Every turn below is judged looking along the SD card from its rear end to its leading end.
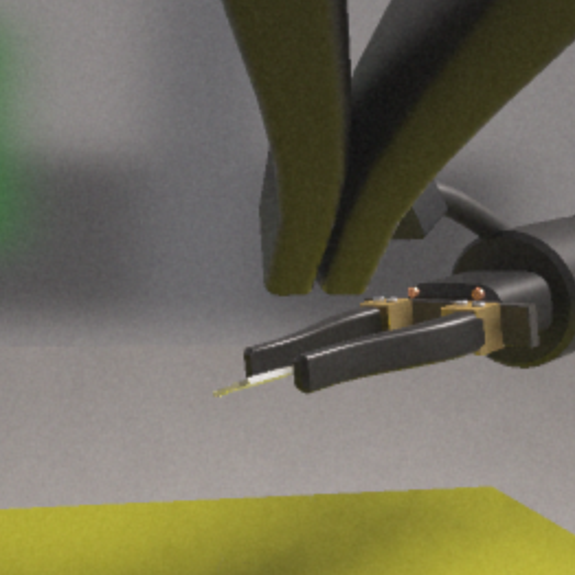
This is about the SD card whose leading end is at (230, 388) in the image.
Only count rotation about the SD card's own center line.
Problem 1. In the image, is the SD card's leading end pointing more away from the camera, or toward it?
toward

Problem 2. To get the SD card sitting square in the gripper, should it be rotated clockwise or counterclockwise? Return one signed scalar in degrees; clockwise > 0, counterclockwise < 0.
-20
